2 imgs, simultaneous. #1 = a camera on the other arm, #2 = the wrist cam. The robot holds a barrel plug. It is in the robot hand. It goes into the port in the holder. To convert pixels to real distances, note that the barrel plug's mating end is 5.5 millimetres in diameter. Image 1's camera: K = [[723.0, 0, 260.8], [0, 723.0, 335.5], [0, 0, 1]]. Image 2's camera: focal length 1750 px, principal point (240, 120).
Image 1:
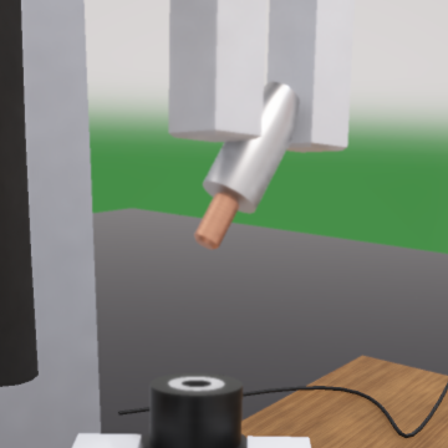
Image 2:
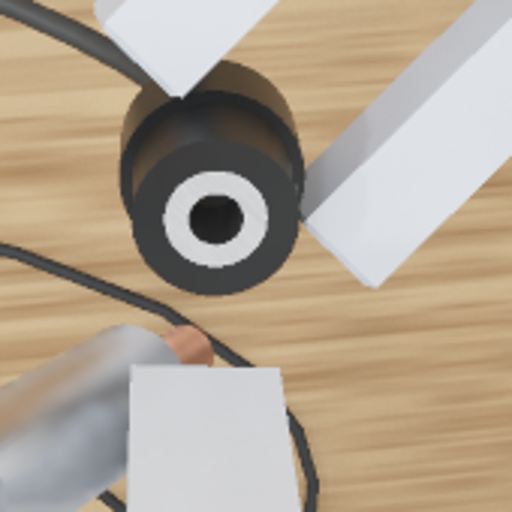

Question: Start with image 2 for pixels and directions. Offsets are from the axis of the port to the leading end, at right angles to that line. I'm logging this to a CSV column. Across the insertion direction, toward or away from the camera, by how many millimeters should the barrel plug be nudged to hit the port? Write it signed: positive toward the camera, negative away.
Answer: 1
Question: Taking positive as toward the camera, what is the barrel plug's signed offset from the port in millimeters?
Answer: -1 mm
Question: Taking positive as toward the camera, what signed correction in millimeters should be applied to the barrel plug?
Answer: +1 mm
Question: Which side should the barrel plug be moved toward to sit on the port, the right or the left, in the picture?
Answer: right
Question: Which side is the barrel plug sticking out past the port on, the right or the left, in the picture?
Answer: left
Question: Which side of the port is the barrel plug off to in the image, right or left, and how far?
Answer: Left, 3 mm
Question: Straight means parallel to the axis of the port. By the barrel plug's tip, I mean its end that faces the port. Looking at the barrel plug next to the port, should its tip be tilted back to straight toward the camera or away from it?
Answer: Its tip should be tilted back toward the camera.
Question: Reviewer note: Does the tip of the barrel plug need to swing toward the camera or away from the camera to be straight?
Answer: The tip needs to swing 9° toward the camera.
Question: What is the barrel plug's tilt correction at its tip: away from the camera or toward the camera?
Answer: The tip needs 9° toward the camera.
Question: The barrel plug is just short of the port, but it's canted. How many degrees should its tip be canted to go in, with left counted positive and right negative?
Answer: +30°
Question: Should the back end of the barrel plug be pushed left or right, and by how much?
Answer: Right, 30°
